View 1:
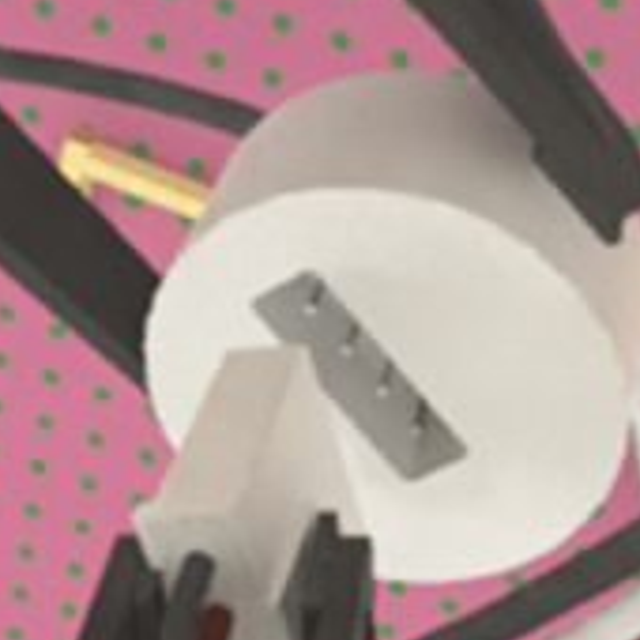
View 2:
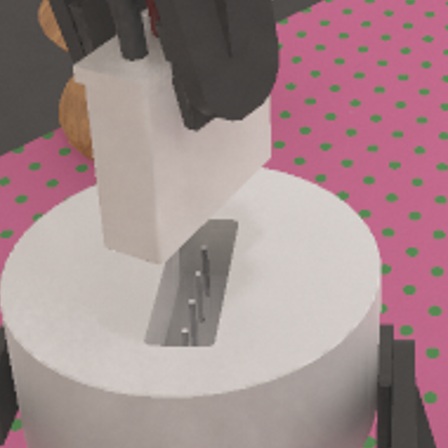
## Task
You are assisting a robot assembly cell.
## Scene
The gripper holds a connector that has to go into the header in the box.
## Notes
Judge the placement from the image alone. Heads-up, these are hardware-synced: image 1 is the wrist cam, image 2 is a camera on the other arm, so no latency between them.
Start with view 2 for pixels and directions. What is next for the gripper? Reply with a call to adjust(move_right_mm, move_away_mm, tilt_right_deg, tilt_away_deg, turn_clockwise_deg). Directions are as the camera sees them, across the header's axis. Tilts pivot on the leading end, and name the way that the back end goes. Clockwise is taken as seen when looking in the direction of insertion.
adjust(-0.6, 2.8, 0, 0, -24)
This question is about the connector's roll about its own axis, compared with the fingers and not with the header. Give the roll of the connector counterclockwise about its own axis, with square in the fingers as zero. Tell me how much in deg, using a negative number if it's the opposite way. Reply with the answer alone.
12
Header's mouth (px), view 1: [360, 379]
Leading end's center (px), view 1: [302, 456]
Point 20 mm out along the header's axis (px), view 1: [313, 505]
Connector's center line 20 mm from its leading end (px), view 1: [245, 598]
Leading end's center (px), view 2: [192, 200]
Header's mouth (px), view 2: [194, 278]
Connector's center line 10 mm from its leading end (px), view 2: [187, 133]
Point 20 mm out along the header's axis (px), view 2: [184, 154]
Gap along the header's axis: 15 mm
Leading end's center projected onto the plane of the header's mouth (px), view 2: [199, 290]
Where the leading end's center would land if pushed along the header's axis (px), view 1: [337, 365]
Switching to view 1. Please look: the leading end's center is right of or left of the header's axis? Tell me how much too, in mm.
Left, 3 mm
